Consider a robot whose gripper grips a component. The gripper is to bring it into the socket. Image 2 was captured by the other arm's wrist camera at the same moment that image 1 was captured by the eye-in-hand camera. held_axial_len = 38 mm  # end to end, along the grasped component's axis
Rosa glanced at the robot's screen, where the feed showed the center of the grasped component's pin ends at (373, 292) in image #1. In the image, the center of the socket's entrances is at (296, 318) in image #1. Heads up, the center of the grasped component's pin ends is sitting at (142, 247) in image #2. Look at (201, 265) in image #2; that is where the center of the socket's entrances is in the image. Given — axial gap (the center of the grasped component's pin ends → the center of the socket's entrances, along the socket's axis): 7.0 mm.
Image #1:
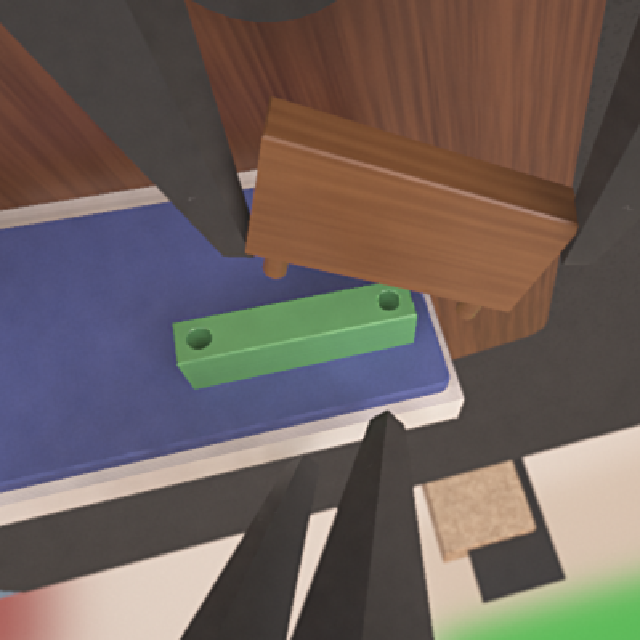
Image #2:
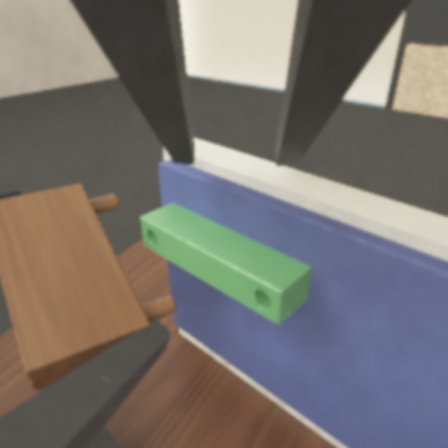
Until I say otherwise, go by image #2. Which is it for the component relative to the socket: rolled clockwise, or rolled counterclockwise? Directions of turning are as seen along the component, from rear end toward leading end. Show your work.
Across its leading end, its midline runs from (114, 196) to (177, 310)
Matched to the socket, that would run from (116, 213) to (177, 292)
So it's rolled about 16° clockwise
So: Clockwise

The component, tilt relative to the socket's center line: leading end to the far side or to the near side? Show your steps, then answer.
If it were straight, the component would be seen about 62° from end-on
It's seen about 76° from end-on
Its rear end leans 76 - 62 = 14° to the far side, so its leading end points to the near side
So: Near side

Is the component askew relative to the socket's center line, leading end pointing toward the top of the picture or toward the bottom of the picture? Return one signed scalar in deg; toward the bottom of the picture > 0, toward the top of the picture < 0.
11

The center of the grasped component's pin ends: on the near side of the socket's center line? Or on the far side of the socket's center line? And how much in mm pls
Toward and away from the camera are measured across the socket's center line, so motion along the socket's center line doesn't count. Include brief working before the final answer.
Image #2: leading end at (142, 247), socket at (201, 265)
Image #1: leading end at (373, 292), socket at (296, 318)
Let g be the gap along the axis, d the offset away from image #2's camera, and s the offset downward in image #2
s ≈ -13.2 mm
In image #2 it looks 12.6 mm out along the axis: 0.83 g + 0.56 d + 0.04 s = 12.6
In image #1 it looks 18.5 mm across the axis (right is positive): 0.77 d - 0.64 s = 18.5
Solving: g = 7.0 mm, d = 13.1 mm
So: Far side, 13.1 mm
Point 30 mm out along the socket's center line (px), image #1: (276, 237)
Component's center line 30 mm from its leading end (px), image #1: (419, 198)
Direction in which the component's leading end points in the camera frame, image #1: [-0.33, 0.45, 0.83]
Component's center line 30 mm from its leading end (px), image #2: (37, 277)
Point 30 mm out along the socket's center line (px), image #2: (114, 317)
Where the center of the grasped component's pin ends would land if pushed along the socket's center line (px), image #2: (160, 238)
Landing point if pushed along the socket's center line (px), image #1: (373, 308)
